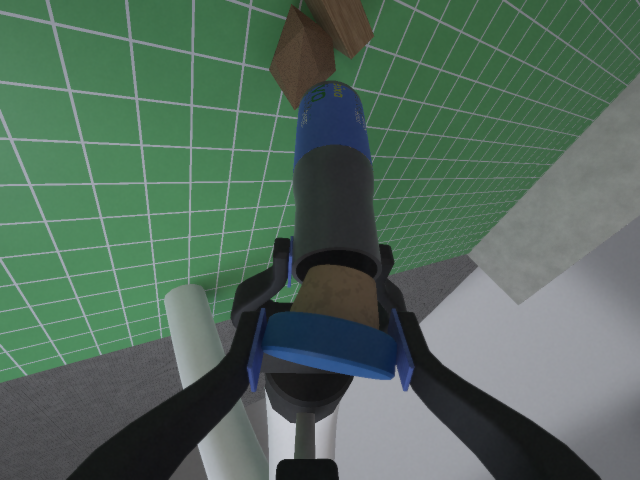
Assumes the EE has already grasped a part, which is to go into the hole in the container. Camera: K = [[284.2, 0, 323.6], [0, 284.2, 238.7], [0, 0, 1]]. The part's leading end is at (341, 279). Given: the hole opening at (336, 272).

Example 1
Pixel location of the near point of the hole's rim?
(335, 249)
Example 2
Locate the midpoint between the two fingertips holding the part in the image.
(328, 319)
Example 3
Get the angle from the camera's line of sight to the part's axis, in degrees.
69.5°
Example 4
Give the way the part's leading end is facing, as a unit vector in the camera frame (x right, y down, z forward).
[0.20, -0.86, 0.46]
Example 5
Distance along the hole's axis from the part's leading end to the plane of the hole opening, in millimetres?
4.9 mm
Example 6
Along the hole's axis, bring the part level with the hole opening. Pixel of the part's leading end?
(340, 268)
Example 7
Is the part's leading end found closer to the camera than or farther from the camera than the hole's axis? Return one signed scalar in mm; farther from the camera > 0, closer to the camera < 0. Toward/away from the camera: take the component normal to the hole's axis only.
-2.8
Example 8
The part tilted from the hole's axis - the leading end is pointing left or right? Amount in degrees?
right, 12.3°
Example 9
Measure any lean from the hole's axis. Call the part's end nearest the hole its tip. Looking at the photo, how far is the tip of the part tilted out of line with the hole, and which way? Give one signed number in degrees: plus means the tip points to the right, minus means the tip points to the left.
12.3°
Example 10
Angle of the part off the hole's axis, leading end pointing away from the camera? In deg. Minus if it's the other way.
-6.7
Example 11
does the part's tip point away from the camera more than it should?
no
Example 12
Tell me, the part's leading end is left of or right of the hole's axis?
right
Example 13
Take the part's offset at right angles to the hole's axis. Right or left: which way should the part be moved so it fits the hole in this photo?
left
